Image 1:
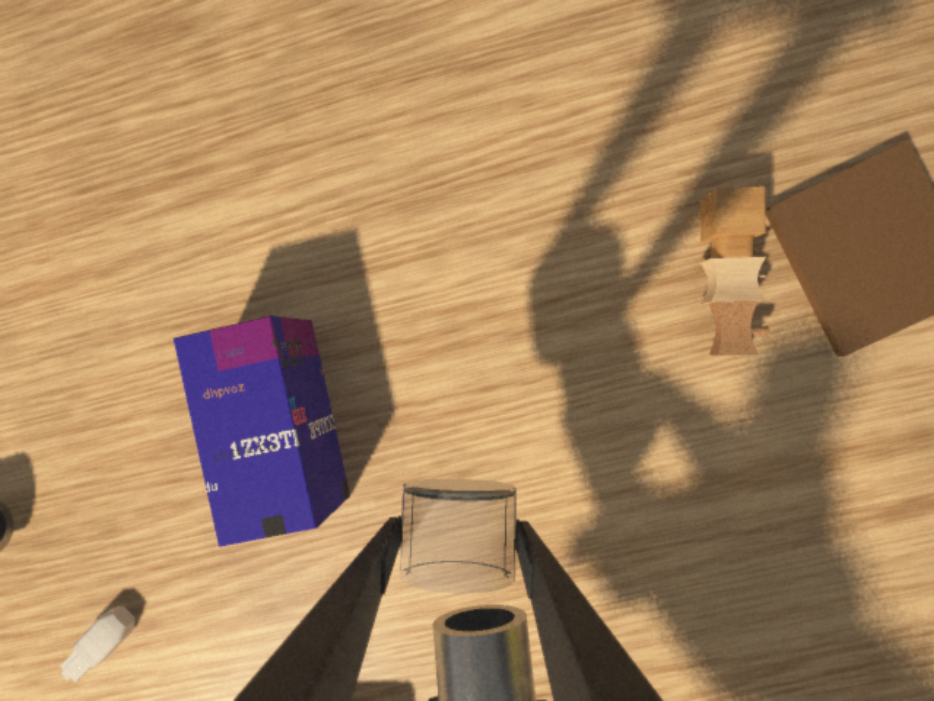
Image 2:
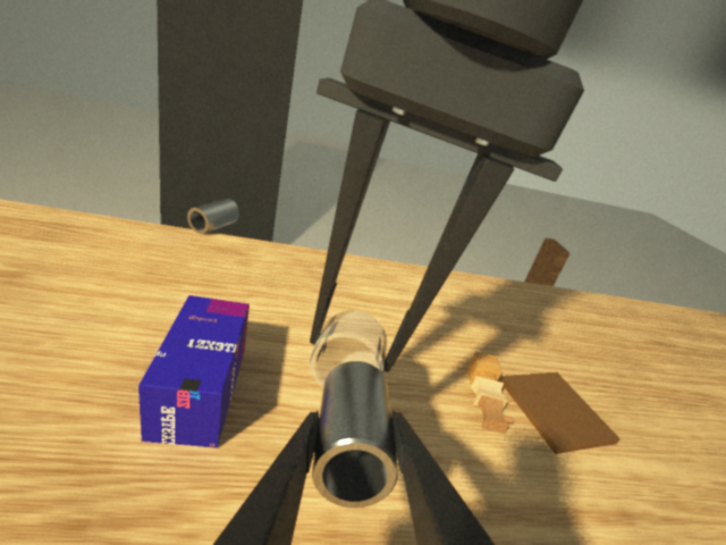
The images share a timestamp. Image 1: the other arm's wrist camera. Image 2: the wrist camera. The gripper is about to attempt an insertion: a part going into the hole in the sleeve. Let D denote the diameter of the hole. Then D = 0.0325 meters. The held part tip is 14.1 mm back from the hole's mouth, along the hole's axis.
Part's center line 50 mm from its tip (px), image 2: (355, 465)
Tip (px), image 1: (479, 619)
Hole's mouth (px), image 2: (346, 366)
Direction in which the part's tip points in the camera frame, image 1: [-0.10, -0.98, 0.18]
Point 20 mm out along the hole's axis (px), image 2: (339, 388)
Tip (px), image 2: (355, 389)

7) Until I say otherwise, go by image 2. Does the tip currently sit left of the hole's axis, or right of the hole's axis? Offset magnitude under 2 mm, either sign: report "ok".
Right
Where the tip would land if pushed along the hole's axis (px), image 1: (480, 574)

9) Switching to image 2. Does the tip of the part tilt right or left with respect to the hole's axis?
Left

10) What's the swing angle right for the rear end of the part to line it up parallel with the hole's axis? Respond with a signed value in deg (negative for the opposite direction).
-8
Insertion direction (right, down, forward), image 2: [0.12, -0.31, 0.94]
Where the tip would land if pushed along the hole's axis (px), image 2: (359, 374)
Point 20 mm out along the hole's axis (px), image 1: (455, 638)
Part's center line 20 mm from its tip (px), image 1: (485, 684)
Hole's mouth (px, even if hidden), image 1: (457, 575)

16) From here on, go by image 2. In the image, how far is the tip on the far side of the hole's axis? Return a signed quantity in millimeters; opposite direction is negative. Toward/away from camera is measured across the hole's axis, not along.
+2.2

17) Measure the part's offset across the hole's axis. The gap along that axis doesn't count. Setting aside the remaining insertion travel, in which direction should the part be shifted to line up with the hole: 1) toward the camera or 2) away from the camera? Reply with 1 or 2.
1
